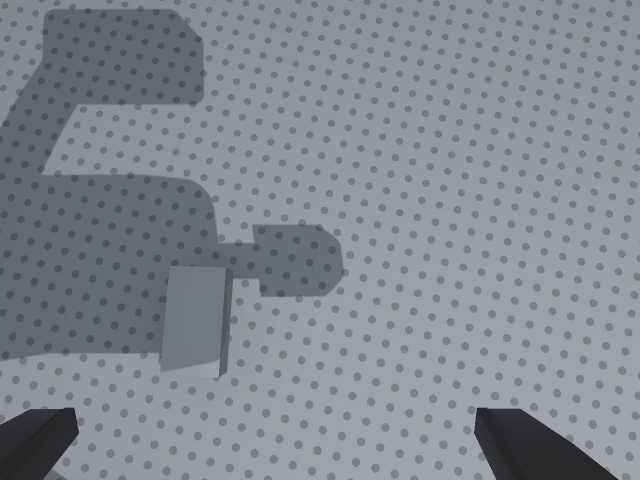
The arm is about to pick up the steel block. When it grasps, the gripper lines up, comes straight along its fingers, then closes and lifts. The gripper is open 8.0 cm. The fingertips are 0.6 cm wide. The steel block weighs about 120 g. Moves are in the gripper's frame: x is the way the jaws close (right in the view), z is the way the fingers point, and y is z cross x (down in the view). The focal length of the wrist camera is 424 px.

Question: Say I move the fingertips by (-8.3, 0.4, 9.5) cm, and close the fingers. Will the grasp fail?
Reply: Yes.

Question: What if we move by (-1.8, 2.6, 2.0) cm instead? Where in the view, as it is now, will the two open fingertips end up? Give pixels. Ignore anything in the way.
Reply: (68, 452) and (370, 452)
